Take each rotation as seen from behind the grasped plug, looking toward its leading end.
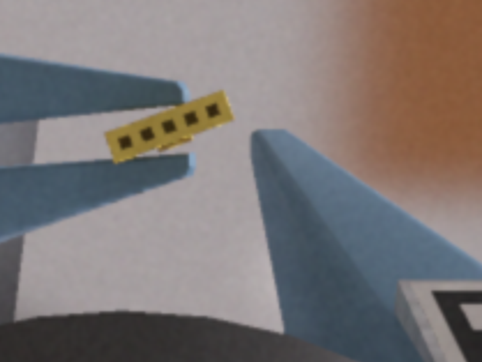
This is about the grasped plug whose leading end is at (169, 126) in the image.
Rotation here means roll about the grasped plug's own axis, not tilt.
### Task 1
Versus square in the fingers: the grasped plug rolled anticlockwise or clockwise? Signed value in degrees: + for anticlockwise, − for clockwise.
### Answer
-15

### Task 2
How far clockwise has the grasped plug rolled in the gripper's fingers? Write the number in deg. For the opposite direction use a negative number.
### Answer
15
